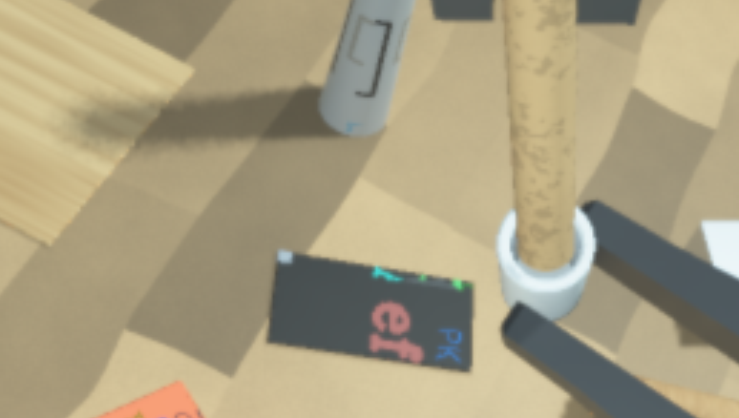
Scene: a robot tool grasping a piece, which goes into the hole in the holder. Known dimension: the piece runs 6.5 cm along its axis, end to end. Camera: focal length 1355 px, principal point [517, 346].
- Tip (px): [545, 246]
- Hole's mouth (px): [545, 243]
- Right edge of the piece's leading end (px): [574, 246]
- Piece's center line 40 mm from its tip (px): [540, 45]
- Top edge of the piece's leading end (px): [545, 222]
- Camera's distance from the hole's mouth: 18.3 cm
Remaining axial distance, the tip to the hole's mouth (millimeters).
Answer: Unclear when looking along the axis: about 0 to 8 mm. A look from the side would help.
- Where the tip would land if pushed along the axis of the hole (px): [545, 254]
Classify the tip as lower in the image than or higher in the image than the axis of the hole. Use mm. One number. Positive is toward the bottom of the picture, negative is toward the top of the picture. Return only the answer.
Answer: 1
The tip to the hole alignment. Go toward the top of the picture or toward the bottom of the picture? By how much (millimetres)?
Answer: Up, 1 mm
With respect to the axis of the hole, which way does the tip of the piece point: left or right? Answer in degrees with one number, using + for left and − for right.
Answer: -2
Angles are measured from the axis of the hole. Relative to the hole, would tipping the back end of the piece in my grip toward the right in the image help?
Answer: Yes
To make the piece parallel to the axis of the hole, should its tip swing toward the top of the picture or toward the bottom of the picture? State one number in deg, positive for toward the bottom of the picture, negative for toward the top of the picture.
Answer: -21
